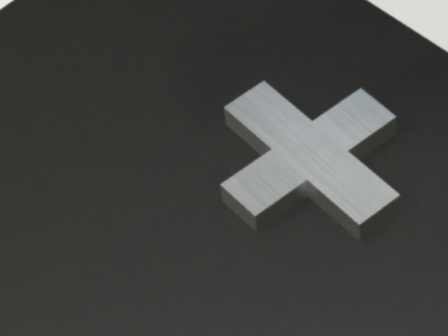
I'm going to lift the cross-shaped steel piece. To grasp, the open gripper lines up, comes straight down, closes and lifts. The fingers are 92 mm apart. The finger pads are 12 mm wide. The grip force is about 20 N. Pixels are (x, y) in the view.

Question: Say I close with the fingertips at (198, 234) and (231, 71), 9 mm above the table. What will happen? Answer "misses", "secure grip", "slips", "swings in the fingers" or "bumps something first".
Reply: slips
